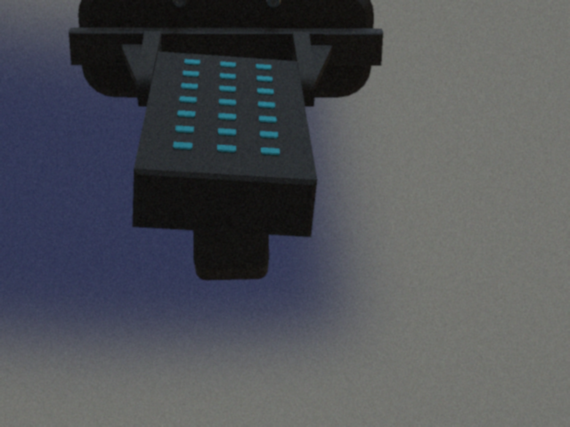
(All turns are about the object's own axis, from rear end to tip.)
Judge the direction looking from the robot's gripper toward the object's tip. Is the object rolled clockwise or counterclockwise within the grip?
Counterclockwise
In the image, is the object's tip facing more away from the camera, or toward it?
Toward
